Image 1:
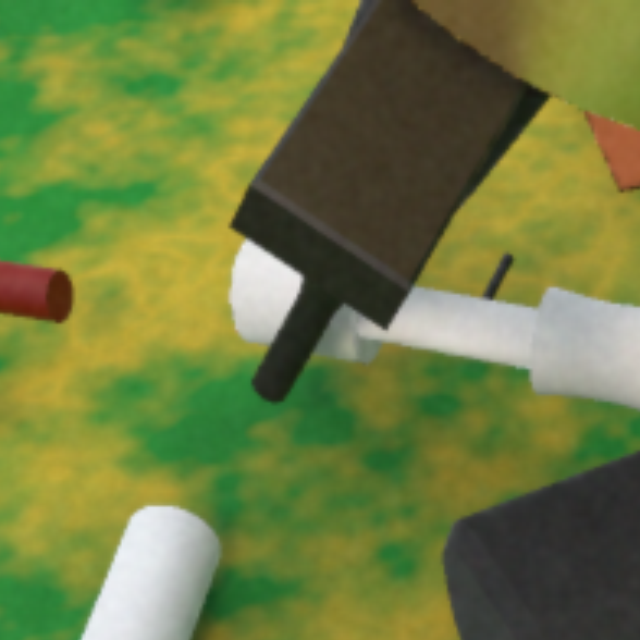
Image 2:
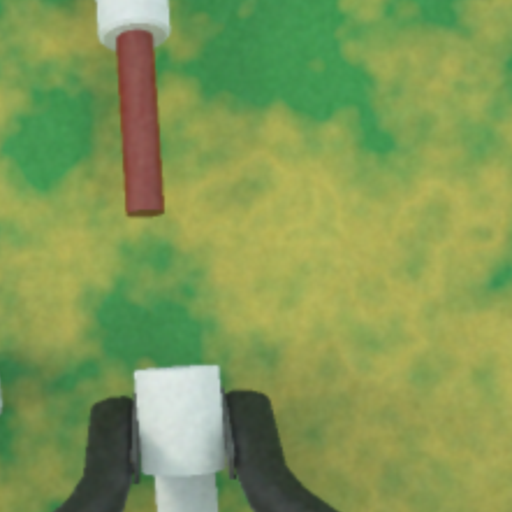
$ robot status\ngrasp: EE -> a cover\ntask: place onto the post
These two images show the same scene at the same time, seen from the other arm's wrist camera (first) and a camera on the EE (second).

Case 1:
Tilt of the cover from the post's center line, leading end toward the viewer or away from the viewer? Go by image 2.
Toward

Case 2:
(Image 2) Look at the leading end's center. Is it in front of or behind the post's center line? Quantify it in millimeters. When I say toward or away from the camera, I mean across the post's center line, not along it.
3.2 mm in front

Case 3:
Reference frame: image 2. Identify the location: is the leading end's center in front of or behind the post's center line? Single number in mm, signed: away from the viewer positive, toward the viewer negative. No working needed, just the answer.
-3.2
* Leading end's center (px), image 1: (252, 286)
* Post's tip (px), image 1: (60, 296)
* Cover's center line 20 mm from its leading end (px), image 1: (409, 315)
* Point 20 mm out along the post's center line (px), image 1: (209, 319)
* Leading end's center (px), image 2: (176, 368)
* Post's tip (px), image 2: (145, 213)
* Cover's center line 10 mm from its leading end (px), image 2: (181, 433)
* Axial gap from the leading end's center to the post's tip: 24.9 mm
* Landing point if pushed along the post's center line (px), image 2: (165, 207)
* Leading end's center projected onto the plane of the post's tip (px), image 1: (64, 258)
